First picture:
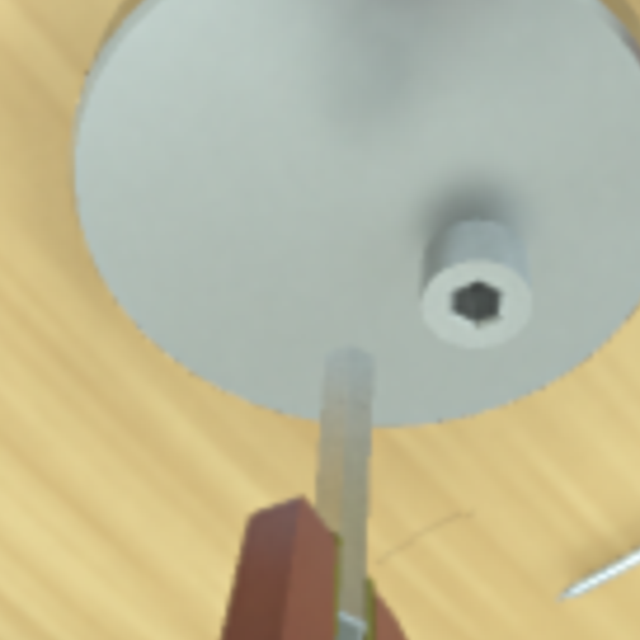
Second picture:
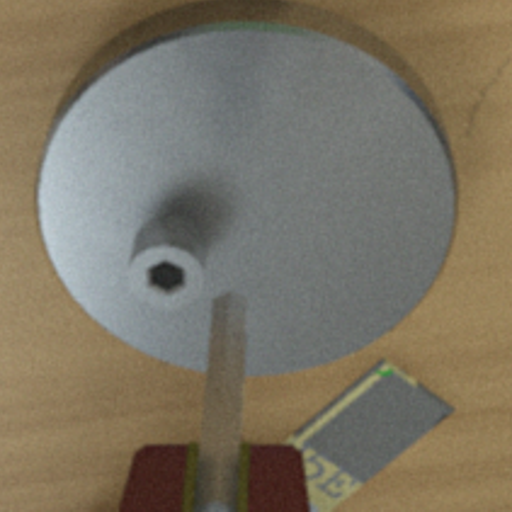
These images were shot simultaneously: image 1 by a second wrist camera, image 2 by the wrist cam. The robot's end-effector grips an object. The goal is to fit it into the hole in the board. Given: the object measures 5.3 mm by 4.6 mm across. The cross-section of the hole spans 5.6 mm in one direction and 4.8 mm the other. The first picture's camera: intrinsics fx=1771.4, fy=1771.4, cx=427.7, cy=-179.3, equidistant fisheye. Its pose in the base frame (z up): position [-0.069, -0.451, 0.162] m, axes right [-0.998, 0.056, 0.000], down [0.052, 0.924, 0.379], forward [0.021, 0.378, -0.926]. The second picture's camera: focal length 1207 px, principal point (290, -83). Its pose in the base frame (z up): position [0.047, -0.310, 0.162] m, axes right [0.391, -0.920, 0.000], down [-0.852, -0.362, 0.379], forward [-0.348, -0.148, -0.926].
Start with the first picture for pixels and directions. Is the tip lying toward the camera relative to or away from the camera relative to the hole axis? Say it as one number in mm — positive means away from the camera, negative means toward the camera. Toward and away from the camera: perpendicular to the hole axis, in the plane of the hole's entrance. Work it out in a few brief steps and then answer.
The first picture: tip at (349, 363), hole at (477, 305)
The second picture: tip at (230, 304), hole at (166, 278)
Let g be the gap along the axis, d the offset away from the first picture's camera, and s the offset to the right in the first picture
s ≈ -12.4 mm
In the first picture it looks 5.1 mm out along the axis: 0.61 g + 0.79 d + 0.04 s = 5.1
In the second picture it looks 2.3 mm out along the axis: 0.63 g - 0.24 d + 0.74 s = 2.3
Solving: g = 16.2 mm, d = -5.4 mm
Final answer: -5.4

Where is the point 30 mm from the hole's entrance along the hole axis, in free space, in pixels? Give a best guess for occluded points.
(484, 508)

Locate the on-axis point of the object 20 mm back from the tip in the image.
(341, 512)

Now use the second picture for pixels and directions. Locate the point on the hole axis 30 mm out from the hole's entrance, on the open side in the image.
(143, 436)

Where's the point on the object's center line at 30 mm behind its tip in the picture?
(217, 490)

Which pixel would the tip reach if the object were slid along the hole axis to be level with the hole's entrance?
(235, 229)

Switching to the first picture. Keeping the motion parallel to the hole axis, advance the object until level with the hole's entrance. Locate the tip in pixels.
(355, 262)

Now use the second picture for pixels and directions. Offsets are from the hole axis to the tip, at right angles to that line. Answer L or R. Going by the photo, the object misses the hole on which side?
R

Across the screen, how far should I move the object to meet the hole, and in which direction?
9.3 mm to the left
